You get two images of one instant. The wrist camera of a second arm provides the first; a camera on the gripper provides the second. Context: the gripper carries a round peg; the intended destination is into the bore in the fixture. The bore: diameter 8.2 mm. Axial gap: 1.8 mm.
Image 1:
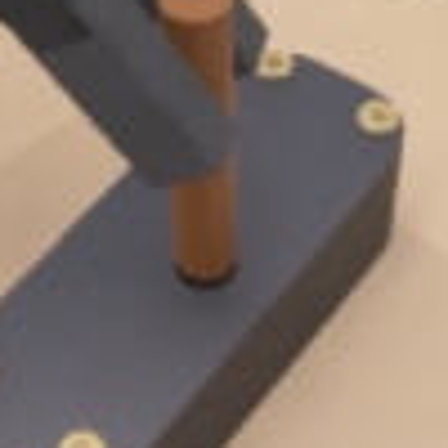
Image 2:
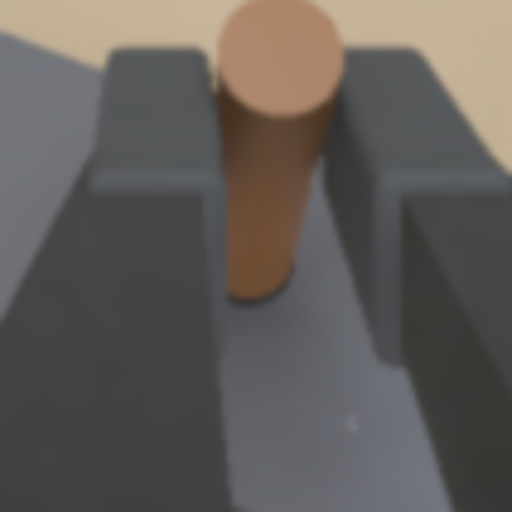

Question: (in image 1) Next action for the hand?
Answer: It's lined up and straight, so guide it straight in.
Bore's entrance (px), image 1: [205, 264]
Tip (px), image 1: [206, 255]
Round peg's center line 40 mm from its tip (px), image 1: [196, 34]
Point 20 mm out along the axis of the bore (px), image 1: [202, 165]
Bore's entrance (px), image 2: [246, 256]
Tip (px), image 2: [247, 249]
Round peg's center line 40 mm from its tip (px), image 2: [275, 84]
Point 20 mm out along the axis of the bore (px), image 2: [258, 185]
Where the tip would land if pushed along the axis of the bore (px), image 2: [246, 255]
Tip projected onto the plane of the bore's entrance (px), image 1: [206, 264]
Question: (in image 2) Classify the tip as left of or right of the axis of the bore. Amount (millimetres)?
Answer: 0.0 mm
